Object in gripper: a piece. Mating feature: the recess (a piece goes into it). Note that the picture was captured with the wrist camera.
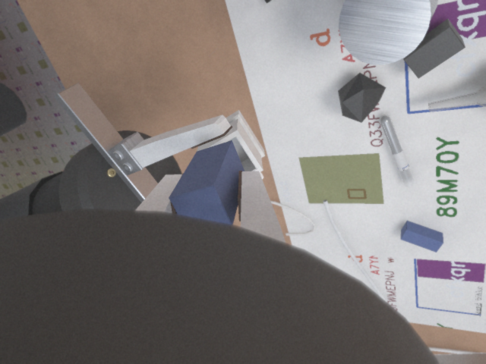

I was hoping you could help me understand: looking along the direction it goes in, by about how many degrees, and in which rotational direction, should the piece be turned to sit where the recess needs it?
11° counterclockwise
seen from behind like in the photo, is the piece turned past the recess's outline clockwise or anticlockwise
clockwise
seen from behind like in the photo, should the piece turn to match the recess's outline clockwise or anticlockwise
anticlockwise
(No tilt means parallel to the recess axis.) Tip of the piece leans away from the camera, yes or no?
No
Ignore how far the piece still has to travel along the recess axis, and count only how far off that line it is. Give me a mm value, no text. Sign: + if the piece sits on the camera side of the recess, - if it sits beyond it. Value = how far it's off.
6.4
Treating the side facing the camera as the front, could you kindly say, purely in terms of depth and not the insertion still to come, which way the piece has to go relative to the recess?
Toward the back
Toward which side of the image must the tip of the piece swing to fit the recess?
Left
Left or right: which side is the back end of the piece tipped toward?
Left
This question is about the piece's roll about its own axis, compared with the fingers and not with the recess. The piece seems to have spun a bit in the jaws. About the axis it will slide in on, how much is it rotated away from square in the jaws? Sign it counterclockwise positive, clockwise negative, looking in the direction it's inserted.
18°
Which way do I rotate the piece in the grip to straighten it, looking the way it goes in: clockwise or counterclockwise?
clockwise
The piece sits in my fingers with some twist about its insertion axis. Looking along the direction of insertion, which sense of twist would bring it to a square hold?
Clockwise
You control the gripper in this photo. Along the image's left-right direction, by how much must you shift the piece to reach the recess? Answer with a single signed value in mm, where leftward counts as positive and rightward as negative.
-3.2 mm
